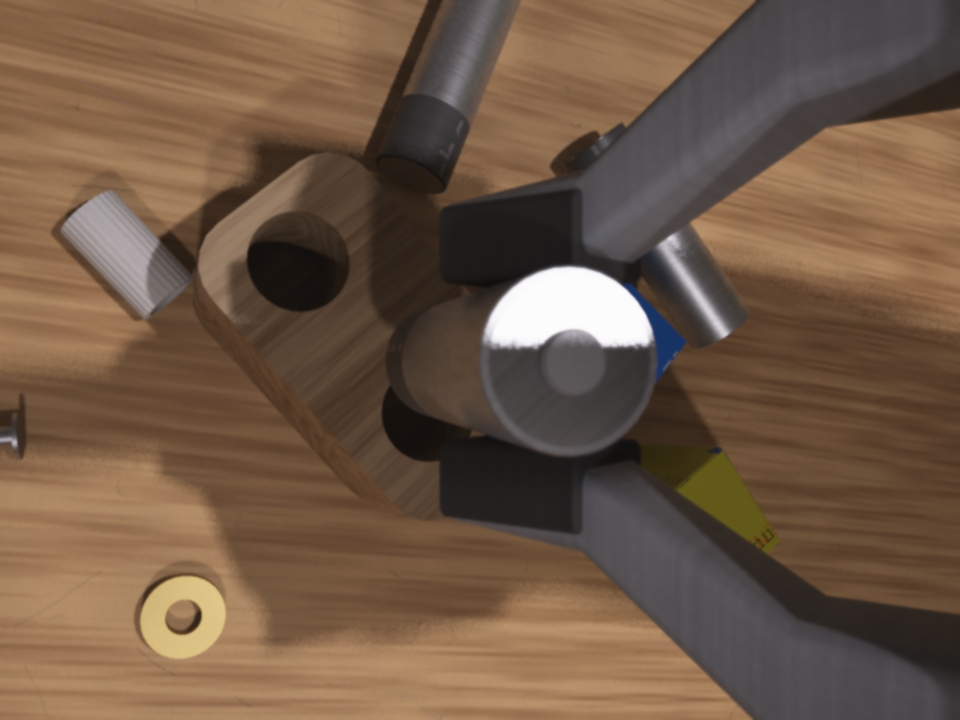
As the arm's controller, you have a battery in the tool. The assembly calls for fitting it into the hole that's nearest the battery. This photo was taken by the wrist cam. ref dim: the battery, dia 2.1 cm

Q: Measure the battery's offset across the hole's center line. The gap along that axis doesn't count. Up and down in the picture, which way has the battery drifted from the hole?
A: Up
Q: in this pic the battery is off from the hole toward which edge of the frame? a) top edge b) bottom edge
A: a
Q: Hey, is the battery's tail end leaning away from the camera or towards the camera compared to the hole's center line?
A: Towards
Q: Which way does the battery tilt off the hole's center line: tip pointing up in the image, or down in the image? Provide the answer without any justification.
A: Up
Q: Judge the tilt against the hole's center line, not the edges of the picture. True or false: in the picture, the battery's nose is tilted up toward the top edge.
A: True
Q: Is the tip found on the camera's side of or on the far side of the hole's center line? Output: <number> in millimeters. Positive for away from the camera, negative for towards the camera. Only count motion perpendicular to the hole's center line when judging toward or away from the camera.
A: -5
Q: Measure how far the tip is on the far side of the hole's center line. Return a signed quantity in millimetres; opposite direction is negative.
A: -5
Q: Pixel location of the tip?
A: x=440, y=361
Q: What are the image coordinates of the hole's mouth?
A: x=429, y=412
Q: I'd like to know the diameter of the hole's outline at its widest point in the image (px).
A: 98 px
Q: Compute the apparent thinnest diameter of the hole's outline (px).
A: 93 px
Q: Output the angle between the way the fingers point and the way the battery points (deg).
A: 40°
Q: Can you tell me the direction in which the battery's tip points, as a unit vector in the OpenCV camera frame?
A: [-0.25, 0.00, 0.97]
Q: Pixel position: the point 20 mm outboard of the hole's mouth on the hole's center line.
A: x=457, y=410
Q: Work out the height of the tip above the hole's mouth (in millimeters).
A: 28 mm
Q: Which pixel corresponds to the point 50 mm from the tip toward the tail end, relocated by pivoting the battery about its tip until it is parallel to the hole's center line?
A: x=550, y=333
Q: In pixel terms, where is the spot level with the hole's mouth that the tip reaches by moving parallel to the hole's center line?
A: x=403, y=370
